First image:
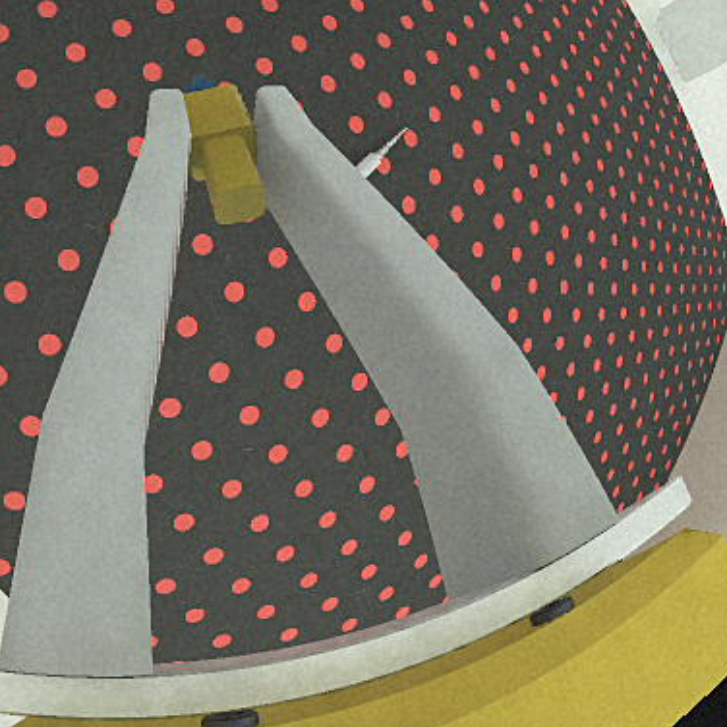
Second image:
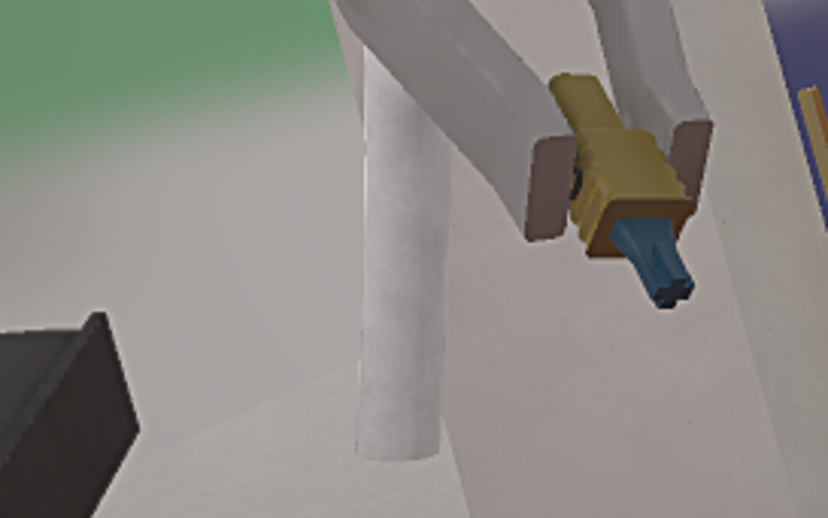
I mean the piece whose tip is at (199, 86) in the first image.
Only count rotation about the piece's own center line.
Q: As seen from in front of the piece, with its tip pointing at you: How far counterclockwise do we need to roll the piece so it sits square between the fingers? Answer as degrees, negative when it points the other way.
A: +11

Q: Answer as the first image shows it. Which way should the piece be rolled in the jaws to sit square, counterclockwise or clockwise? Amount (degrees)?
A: Clockwise, 11 degrees

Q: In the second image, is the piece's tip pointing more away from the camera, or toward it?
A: Toward
